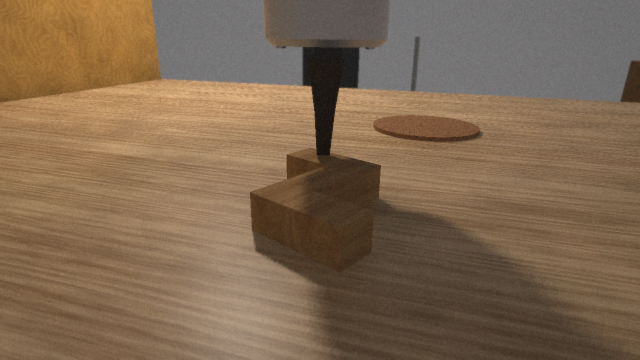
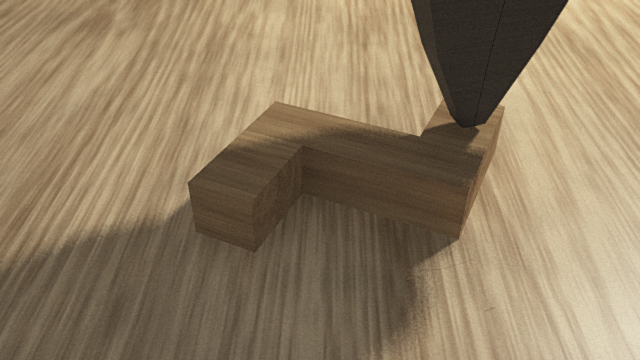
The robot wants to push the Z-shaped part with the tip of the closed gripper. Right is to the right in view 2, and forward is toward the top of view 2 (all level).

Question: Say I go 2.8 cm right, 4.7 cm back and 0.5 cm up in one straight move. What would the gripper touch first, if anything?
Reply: Nothing
